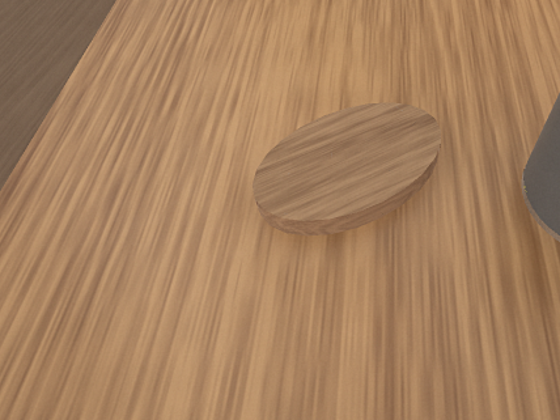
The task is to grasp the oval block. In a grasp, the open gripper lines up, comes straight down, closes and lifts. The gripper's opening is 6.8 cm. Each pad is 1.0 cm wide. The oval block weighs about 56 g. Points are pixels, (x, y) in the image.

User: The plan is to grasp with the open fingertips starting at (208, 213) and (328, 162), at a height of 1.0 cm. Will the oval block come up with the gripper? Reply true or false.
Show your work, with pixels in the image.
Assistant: Way in: a finger hits the oval block at (332, 161).
Answer: false
